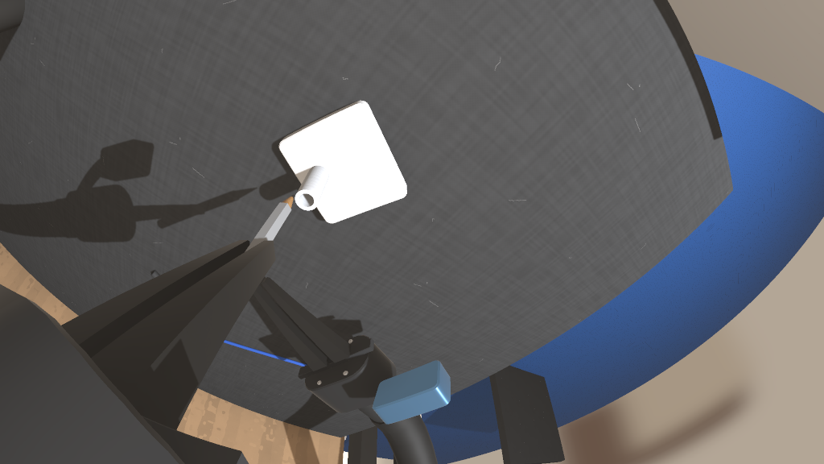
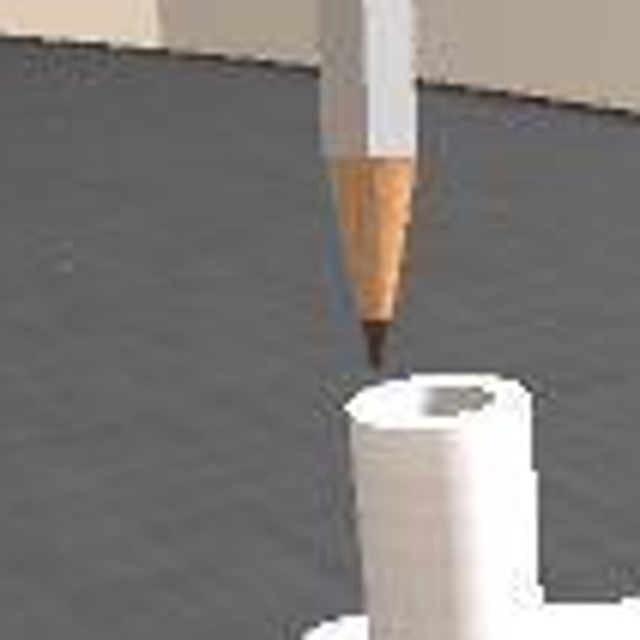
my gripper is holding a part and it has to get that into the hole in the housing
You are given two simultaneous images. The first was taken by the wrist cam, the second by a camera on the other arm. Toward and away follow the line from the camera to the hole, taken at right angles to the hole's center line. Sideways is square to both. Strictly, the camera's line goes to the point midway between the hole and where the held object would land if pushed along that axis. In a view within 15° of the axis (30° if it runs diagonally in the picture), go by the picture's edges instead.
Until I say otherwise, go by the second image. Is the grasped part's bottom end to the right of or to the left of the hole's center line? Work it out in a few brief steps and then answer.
Leading end at [376, 370], hole at [438, 400]
Gap along the axis ≈ 1.1 mm
Pushed straight in, it lands at [377, 381]
Its miss has a component of 58.8 px to the left
Scale that way ≈ 11.17 px/mm
Offset = 58.8 / 11.17 = 5.3 mm
Answer: Left
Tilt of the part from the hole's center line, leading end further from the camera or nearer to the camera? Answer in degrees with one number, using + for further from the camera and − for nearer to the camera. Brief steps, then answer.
If it were straight, the part would be seen about 74° from end-on
It's seen about 80° from end-on
Its rear end leans 80 - 74 = 6° further from the camera, so its leading end points nearer to the camera
Answer: -6
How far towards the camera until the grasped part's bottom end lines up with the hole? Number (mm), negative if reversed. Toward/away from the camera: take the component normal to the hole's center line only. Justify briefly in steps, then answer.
The second image: leading end at [376, 370], hole at [438, 400]
The first image: leading end at [293, 195], hole at [306, 200]
Let g be the gap along the axis, d the offset away from the second image's camera, and s the offset to the right in the second image
s ≈ -5.3 mm
In the second image it looks 3.2 mm out along the axis: 0.96 g + 0.29 d = 3.2
In the first image it looks -9.1 mm across the axis (right is positive): -0.82 d + 0.58 s = -9.1
Solving: g = 1.1 mm, d = 7.3 mm
Answer: 7.3
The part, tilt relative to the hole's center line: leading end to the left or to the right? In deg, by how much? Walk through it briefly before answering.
Leading end at [376, 370]
30 mm back along its center line: [366, 40]
If it were straight, that would be at [343, 43]
The difference has a component of 22.3 px to the right
At about 11.4 px/mm, that's 22.3 / 11.4 = 2.0 mm
Its rear end leans asin(2.0 / 30) = 4° that way, so its leading end points to the left
Answer: Left, 4°
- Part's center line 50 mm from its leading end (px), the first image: [265, 236]
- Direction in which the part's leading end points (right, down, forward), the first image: [-0.04, -0.51, 0.86]
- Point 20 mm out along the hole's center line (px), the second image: [418, 176]
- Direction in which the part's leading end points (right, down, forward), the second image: [0.05, 0.93, 0.36]
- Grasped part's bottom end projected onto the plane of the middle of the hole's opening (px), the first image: [294, 194]
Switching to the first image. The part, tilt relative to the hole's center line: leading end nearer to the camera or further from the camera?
Further
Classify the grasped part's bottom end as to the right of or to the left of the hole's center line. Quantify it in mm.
Left, 9.1 mm
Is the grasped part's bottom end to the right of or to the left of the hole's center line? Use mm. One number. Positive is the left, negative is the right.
9.1
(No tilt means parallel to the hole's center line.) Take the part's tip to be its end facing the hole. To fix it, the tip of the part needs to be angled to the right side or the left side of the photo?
It needs to be angled to the left side.
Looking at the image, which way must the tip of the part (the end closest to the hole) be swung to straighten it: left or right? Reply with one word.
left
